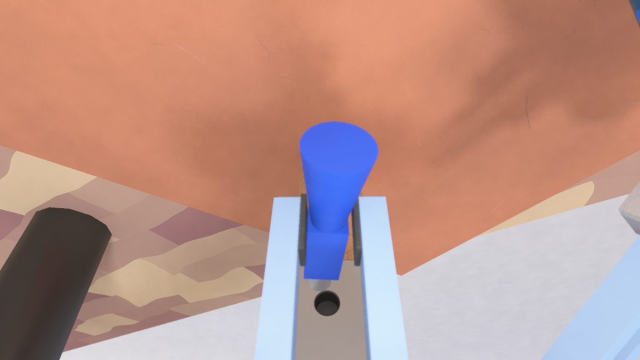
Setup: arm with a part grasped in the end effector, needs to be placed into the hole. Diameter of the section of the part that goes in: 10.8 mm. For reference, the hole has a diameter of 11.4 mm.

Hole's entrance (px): (327, 302)
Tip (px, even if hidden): (319, 280)
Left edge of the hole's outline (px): (315, 303)
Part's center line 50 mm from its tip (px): (329, 208)
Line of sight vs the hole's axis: 21°
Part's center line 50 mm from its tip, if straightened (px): (314, 215)
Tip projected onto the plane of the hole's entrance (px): (320, 298)

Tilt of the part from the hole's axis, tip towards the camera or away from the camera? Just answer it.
Towards

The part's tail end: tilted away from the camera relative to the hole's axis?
Yes

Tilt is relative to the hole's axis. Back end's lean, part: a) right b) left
a

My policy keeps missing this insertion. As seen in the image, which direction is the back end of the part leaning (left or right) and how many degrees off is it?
Right, 6 degrees

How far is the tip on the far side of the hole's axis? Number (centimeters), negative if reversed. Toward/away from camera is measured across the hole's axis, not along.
0.2

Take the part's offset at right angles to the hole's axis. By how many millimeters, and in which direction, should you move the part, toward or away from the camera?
2 mm toward the camera
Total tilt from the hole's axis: 7°
